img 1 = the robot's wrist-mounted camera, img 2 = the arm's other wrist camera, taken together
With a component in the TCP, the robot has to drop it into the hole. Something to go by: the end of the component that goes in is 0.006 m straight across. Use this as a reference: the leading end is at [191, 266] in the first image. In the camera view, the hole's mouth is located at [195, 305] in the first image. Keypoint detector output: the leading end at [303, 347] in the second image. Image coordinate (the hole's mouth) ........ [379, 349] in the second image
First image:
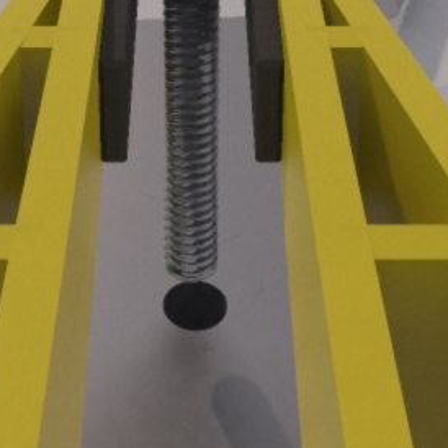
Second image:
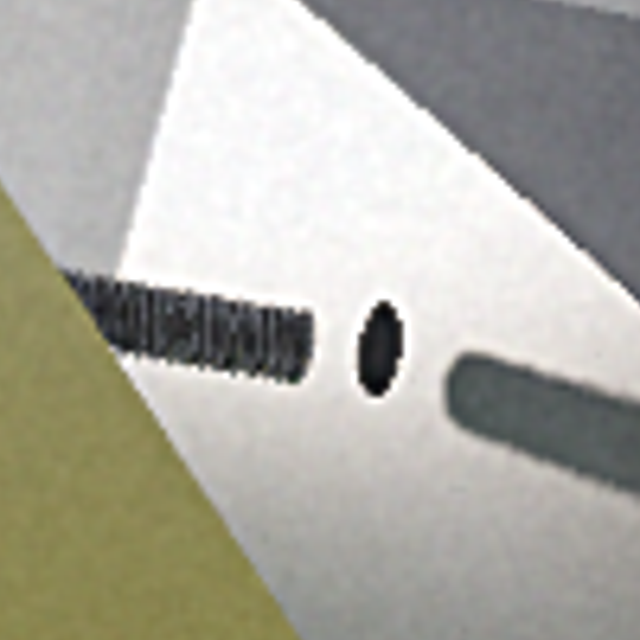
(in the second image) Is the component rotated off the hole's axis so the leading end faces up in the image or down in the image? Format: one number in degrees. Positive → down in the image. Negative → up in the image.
2
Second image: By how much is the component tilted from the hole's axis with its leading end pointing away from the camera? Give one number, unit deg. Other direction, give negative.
-8
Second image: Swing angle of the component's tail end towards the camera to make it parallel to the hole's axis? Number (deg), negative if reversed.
8
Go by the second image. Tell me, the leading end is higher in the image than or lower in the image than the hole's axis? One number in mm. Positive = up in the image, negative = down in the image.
-0.5
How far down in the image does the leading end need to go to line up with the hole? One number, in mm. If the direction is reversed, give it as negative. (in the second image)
-0.5
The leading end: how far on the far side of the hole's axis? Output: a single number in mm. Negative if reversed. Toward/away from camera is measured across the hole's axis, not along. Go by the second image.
0.3
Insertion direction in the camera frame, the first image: [-0.03, 0.86, 0.51]
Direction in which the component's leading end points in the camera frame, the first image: [0.00, 0.92, 0.38]
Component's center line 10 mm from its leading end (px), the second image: [173, 325]
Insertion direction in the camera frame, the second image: [0.96, 0.15, 0.22]
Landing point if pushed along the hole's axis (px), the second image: [376, 356]
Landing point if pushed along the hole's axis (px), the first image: [189, 305]
